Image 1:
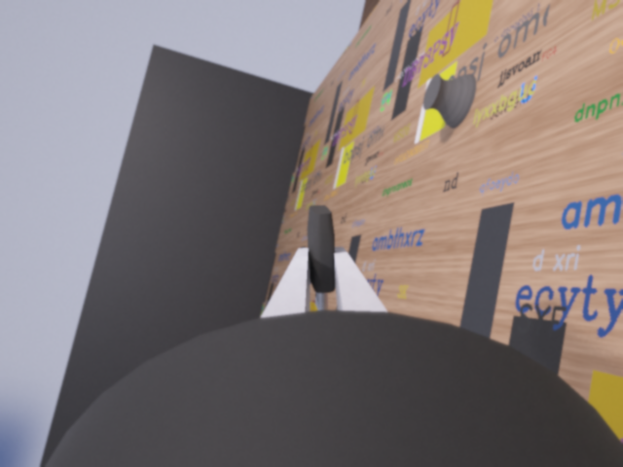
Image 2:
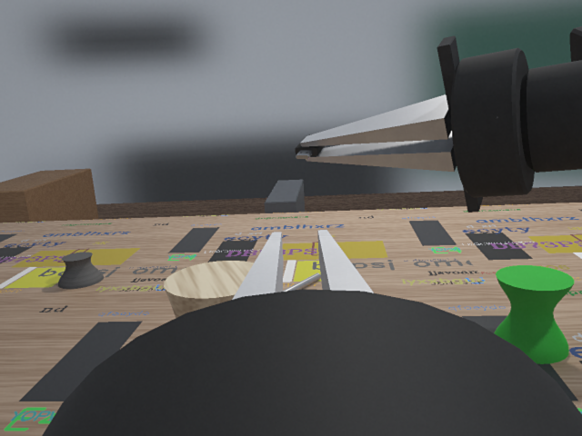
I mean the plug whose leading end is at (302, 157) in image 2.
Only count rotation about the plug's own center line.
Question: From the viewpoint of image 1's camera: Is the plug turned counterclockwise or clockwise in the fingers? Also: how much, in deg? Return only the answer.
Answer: counterclockwise, 9°

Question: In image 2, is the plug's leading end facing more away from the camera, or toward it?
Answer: toward

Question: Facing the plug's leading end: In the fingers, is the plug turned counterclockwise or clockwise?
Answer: clockwise

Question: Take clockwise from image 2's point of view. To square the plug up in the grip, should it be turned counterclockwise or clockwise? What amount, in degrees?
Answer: counterclockwise, 9°

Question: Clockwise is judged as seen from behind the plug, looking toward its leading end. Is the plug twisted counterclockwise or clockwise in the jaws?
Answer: counterclockwise
